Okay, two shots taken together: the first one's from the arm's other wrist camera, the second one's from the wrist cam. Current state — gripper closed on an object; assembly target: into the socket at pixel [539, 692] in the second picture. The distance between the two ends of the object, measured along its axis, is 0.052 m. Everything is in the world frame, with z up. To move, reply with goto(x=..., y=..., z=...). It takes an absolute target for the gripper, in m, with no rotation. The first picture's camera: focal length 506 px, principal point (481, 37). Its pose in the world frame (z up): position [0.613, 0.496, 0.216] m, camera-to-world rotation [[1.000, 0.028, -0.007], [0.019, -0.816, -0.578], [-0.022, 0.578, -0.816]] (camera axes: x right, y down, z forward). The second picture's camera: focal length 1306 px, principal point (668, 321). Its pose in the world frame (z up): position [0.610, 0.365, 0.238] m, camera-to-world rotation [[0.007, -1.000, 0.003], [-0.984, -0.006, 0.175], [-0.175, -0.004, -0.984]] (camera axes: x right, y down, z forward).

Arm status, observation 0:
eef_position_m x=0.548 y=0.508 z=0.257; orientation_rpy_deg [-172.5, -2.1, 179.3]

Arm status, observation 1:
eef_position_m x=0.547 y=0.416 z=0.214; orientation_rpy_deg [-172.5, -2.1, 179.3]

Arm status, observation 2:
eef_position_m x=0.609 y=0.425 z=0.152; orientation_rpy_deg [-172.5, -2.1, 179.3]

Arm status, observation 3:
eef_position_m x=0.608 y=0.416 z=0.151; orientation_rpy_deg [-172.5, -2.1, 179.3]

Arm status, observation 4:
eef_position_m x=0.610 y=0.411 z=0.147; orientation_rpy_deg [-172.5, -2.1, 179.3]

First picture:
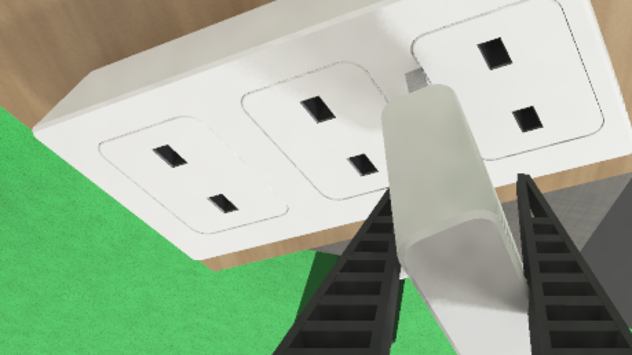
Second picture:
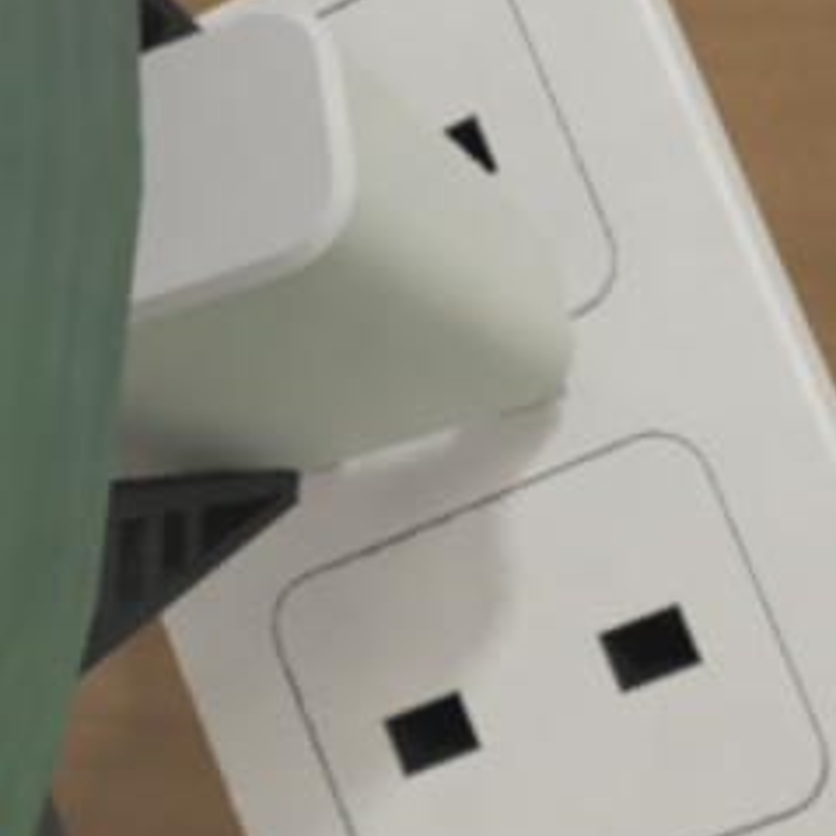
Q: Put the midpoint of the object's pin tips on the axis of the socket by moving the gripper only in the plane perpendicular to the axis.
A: goto(x=0.586, y=0.400, z=0.147)
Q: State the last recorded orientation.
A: [-172.5, -2.1, 179.3]
